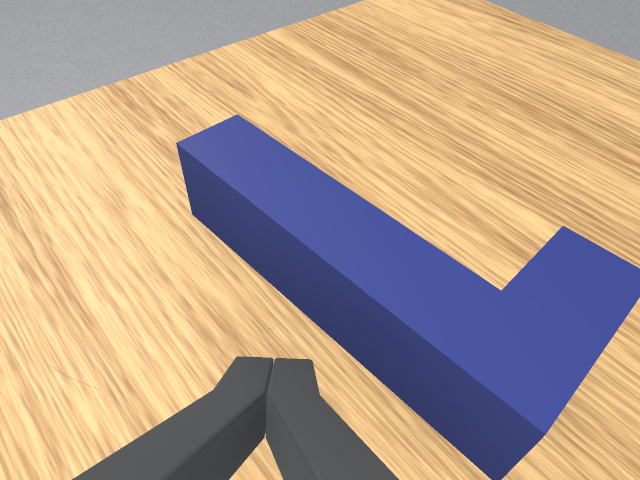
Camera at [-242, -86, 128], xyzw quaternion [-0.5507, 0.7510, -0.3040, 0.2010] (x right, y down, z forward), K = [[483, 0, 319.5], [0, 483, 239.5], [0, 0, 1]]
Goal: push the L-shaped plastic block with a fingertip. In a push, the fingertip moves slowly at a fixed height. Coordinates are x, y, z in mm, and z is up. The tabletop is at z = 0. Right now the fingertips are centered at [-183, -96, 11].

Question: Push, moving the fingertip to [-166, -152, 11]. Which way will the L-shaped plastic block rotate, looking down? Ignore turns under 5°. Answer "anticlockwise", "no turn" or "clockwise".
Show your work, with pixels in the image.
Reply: The push goes from [273, 379] to [434, 280].
In the image, it goes mostly right.
The center of mass is at [385, 277]. Projected to the push's height, it's at [382, 288].
The push's line passes below the center of mass.
Pushing right, below the center of mass, turns it counterclockwise.
Answer: anticlockwise
